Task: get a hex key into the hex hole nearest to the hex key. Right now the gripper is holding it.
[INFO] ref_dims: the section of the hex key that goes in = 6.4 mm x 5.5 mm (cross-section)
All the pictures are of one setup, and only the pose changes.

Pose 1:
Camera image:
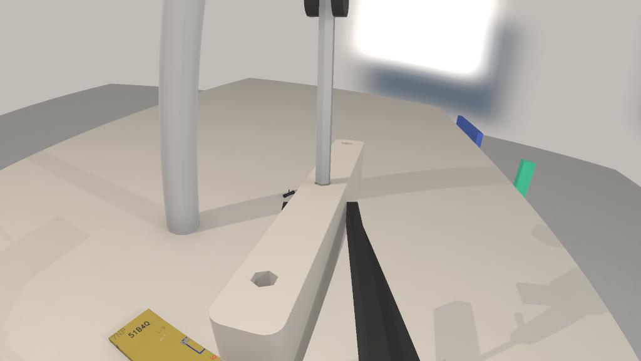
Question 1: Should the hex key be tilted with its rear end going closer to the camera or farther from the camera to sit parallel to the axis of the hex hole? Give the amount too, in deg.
0°
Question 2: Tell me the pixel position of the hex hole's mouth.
[322, 182]
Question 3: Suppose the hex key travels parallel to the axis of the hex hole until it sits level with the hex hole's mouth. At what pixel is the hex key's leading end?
[322, 182]

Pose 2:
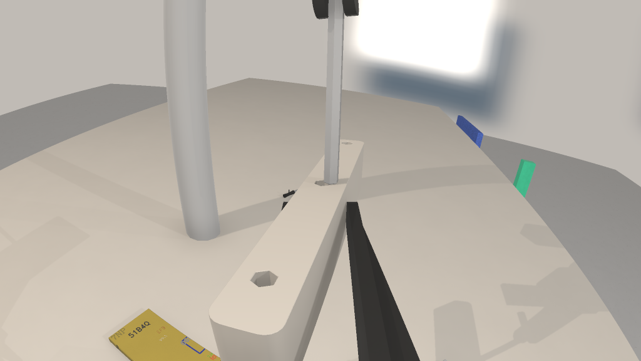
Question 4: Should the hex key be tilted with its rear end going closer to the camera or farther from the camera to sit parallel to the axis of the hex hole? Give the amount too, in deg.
0°
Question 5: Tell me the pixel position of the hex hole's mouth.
[322, 182]
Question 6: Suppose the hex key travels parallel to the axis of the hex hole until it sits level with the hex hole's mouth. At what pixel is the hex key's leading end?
[330, 182]

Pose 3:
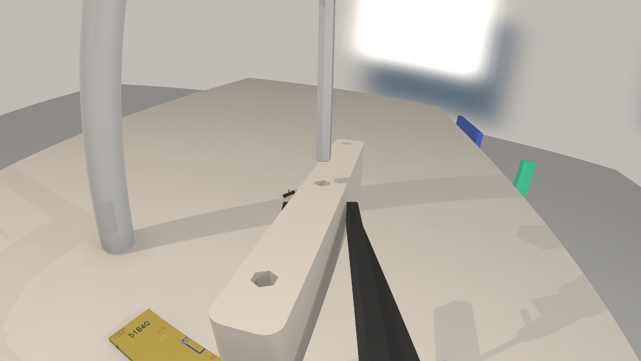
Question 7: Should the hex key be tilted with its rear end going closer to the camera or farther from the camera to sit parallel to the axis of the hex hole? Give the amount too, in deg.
0°
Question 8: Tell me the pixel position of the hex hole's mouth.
[322, 182]
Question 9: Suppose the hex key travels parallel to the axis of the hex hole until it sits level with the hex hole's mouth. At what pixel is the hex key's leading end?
[322, 182]

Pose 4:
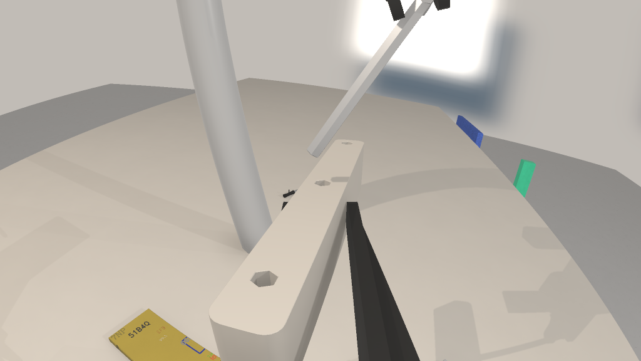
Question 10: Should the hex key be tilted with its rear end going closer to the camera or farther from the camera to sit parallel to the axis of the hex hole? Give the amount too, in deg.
Farther, 6°
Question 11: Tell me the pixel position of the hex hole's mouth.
[322, 182]
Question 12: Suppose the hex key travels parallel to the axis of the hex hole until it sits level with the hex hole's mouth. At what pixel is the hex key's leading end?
[312, 181]

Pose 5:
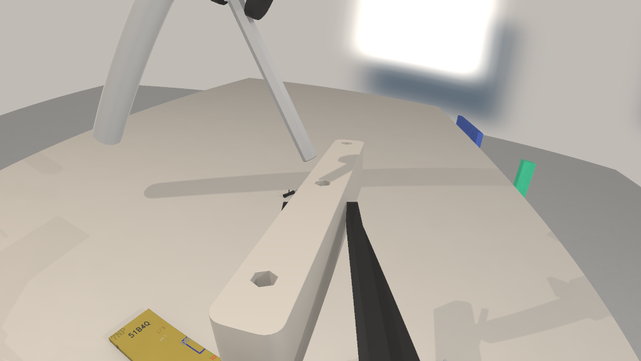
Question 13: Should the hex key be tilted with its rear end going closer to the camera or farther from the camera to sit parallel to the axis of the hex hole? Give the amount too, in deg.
Closer, 6°
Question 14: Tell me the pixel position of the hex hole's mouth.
[322, 182]
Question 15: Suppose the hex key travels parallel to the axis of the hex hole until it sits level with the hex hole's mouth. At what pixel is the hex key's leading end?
[310, 181]
